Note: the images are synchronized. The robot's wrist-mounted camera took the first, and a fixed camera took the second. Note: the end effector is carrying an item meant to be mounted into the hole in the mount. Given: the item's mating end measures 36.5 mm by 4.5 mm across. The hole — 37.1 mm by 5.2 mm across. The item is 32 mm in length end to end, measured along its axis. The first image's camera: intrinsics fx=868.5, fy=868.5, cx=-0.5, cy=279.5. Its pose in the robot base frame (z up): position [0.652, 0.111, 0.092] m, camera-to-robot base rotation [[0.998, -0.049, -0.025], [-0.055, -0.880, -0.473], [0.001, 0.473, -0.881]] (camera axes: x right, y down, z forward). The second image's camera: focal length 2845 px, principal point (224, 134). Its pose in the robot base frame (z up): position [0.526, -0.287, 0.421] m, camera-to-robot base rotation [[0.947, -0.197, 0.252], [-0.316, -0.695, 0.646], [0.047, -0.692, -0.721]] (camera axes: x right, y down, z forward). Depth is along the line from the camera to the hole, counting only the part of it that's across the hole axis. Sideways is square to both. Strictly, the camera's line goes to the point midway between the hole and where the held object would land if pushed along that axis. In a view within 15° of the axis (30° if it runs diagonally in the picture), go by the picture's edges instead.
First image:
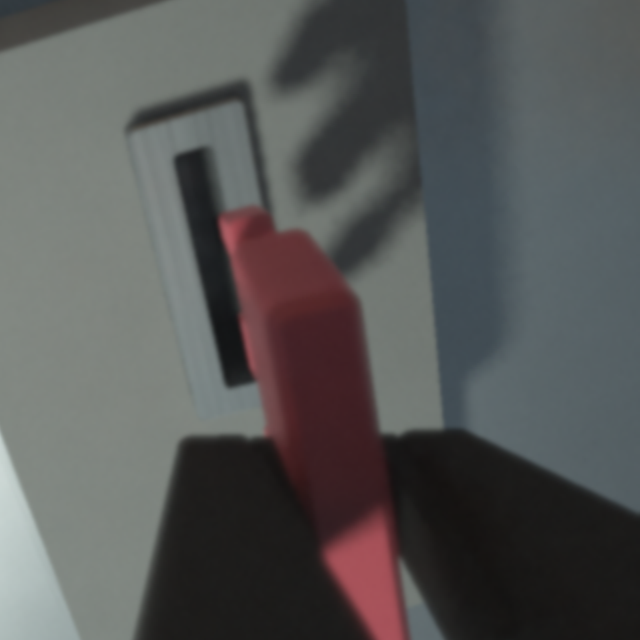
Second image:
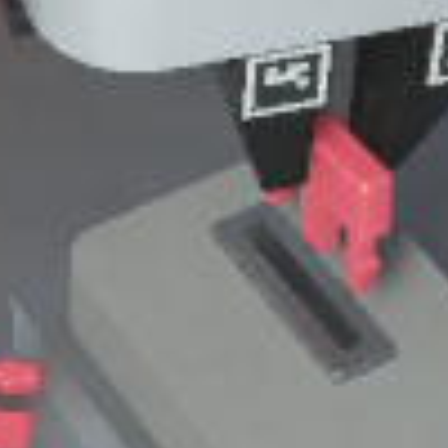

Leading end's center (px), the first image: (263, 333)
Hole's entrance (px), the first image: (219, 276)
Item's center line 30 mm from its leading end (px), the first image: (340, 491)
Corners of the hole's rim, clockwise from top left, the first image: (171, 155), (212, 143), (261, 381), (225, 390)
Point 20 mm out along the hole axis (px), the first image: (259, 359)
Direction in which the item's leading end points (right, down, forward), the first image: [0.05, -0.41, 0.91]
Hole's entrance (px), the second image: (302, 285)
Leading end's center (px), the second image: (319, 239)
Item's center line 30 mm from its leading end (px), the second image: (319, 128)
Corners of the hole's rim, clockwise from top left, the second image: (241, 230), (262, 220), (365, 341), (344, 352)
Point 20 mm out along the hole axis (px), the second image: (309, 218)
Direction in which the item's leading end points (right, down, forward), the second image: [0.02, 0.73, 0.68]
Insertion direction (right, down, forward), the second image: [-0.05, 0.69, 0.72]
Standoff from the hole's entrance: 1.36 cm
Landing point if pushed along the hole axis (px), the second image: (314, 285)
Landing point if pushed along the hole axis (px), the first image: (236, 279)

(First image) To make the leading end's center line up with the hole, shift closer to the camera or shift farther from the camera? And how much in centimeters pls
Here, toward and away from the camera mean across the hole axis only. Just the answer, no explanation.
Closer, 0.16 cm

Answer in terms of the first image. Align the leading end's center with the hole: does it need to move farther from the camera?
No

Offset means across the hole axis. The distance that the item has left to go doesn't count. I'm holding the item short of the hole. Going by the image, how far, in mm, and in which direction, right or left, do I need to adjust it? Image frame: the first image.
1.7 mm, left

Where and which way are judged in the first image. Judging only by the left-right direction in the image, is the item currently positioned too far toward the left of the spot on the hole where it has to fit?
No

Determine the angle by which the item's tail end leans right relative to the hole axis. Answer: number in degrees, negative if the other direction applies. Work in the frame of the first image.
-1

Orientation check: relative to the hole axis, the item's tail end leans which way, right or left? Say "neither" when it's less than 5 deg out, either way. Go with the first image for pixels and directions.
neither

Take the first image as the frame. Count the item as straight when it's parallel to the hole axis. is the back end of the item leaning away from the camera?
no

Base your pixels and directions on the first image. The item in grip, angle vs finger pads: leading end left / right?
Right

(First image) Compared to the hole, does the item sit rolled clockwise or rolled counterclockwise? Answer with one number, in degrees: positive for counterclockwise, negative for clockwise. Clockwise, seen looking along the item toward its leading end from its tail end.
-1

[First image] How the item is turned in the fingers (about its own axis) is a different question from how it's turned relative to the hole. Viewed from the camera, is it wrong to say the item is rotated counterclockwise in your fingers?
No

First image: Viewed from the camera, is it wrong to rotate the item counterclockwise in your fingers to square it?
Yes
